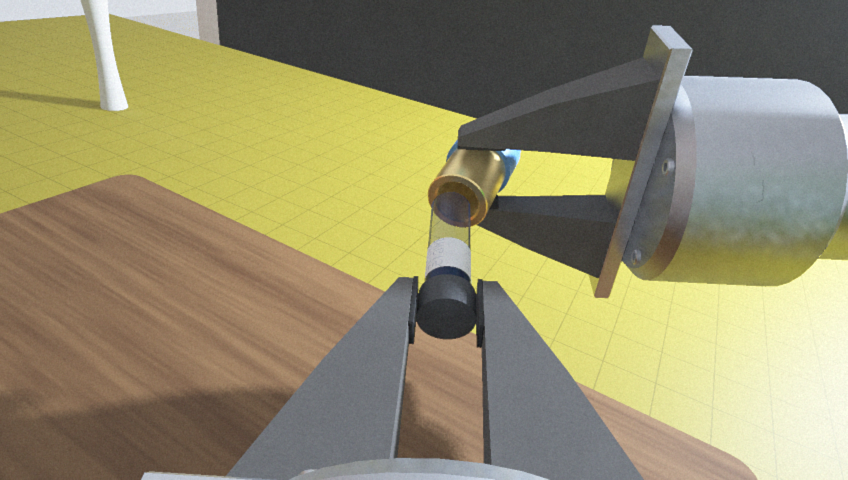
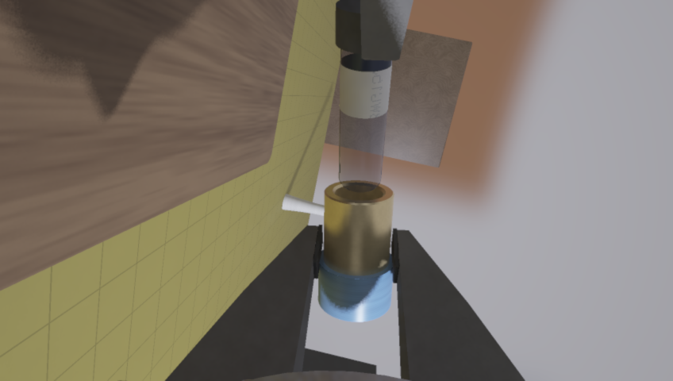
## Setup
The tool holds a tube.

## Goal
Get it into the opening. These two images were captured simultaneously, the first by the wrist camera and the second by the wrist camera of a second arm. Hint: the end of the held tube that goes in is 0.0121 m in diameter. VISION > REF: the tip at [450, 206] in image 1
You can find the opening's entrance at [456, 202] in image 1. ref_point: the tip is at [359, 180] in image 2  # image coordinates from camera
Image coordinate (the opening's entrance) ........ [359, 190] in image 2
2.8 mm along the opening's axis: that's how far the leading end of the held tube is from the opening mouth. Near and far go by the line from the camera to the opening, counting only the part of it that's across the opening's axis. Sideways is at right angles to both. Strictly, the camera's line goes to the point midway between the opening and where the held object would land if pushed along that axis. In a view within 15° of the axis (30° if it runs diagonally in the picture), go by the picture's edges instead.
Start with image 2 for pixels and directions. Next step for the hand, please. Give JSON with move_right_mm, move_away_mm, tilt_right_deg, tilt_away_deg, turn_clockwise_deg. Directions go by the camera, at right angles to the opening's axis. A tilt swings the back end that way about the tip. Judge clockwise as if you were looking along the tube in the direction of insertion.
{"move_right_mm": 0.0, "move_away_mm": -0.9, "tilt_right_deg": 0, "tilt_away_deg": 18, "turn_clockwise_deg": 0}
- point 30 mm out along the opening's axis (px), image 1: [420, 261]
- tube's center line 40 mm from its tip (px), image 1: [447, 298]
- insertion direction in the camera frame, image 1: [0.37, -0.59, 0.72]
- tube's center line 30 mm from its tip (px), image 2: [365, 80]
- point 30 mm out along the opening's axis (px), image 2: [363, 82]
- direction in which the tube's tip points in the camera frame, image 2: [-0.01, 0.79, 0.62]
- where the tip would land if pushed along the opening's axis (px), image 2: [359, 189]
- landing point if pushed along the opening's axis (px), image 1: [453, 201]
